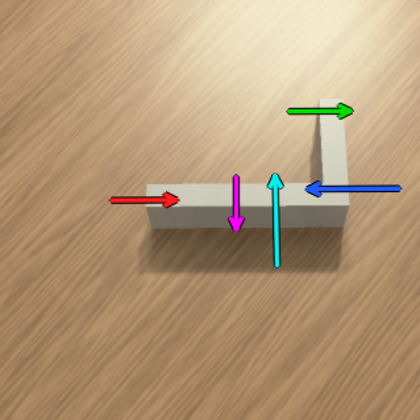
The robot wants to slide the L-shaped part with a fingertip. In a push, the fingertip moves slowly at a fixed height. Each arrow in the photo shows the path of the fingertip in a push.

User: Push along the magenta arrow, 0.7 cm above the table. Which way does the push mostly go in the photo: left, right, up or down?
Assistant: down

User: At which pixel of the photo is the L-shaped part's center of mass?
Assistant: (275, 188)

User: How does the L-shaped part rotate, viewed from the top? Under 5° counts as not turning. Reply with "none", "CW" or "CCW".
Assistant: CCW
